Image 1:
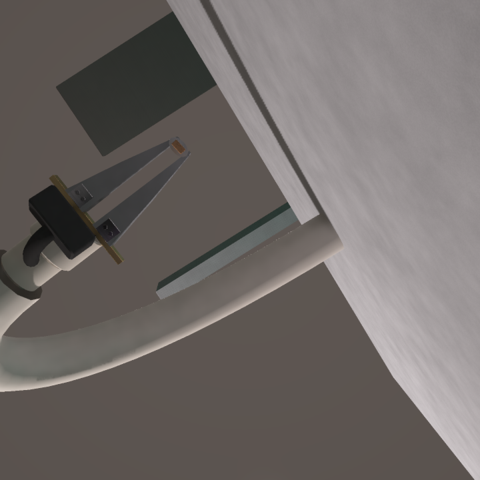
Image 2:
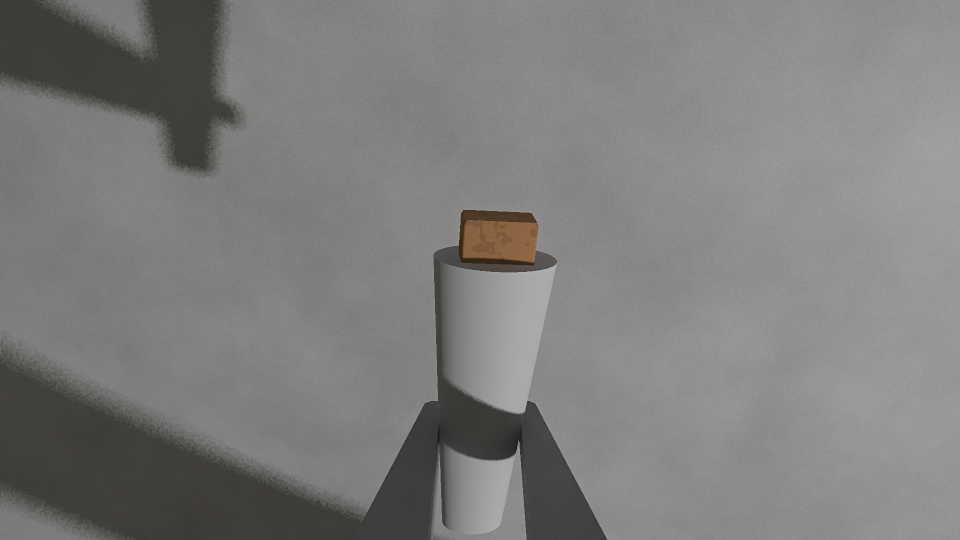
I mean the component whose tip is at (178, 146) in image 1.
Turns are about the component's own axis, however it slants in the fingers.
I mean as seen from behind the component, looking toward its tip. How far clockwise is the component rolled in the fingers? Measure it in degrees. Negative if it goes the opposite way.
5.7

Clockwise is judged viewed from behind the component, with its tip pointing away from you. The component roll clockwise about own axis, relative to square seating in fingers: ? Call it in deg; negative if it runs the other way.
5.7
